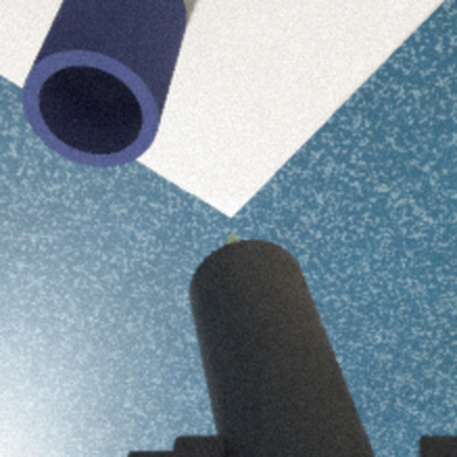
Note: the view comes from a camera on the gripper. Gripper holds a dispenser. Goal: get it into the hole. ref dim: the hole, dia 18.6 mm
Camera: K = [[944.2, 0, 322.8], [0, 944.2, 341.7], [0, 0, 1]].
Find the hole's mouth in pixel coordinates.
[90, 111]
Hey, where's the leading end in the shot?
[232, 239]
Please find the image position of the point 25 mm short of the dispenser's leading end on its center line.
[254, 316]
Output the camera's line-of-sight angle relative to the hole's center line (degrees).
37
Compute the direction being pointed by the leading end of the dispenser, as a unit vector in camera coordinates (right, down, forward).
[-0.22, -0.57, 0.79]
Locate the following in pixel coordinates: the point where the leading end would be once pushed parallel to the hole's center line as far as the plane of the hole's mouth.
[241, 180]
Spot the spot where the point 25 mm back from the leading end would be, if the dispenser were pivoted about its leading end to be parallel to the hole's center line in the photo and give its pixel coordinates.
[215, 342]
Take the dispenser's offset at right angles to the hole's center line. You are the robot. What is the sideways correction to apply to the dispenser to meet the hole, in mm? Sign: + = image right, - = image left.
-29.4 mm
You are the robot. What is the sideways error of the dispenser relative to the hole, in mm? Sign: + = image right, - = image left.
+29.4 mm
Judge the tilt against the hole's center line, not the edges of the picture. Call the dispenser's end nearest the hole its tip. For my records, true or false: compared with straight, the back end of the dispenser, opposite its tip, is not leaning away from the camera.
True
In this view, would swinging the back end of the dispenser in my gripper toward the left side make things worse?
No
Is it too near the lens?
No
